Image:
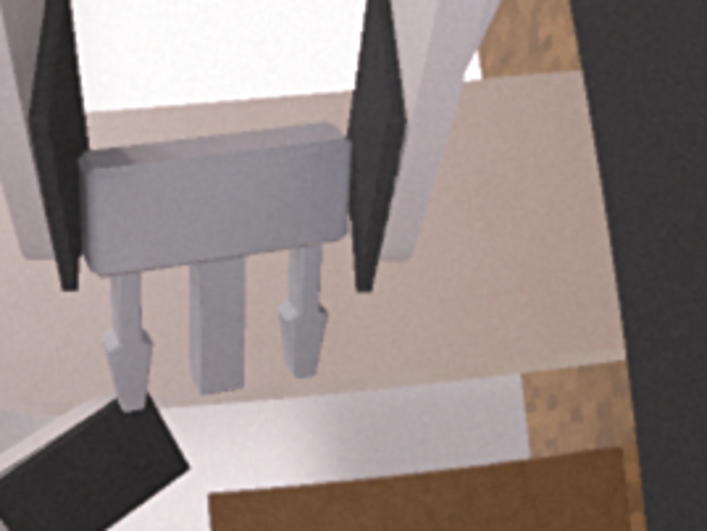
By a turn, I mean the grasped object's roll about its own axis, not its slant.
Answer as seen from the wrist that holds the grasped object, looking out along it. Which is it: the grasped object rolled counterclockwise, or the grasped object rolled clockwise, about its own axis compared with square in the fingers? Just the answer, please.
Counterclockwise
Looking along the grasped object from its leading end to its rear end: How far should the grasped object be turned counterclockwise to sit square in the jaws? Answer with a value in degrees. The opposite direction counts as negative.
18
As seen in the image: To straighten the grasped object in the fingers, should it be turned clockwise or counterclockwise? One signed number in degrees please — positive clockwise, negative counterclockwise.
18
